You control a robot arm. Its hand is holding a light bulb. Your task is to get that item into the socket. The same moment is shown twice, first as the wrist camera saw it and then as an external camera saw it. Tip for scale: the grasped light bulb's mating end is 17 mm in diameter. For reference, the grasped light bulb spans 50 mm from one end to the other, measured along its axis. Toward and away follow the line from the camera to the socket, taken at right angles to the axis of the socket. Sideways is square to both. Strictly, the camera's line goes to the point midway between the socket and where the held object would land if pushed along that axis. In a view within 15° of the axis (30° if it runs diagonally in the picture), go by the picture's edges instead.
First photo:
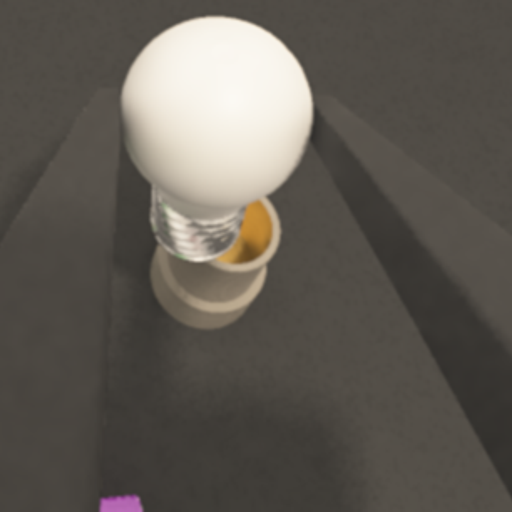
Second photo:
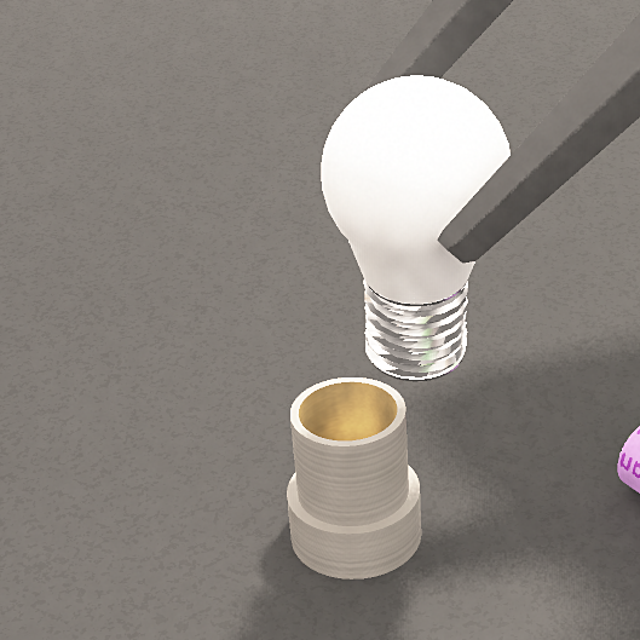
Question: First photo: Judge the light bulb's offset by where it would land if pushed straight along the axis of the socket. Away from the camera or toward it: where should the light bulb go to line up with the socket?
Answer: Away from it

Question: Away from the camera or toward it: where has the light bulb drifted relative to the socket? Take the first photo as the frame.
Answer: Toward it

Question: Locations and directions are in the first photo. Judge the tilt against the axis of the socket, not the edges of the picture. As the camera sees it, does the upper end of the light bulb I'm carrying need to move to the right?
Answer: Yes

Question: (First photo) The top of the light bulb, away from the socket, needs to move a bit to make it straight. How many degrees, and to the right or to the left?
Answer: 7° to the right

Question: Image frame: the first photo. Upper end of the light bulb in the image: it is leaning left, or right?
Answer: left

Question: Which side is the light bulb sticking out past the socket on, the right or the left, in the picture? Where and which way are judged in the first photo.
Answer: left

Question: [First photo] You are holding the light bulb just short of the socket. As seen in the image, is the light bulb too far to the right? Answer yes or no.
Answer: No

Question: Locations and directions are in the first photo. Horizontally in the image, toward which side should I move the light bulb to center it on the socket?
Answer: The right.
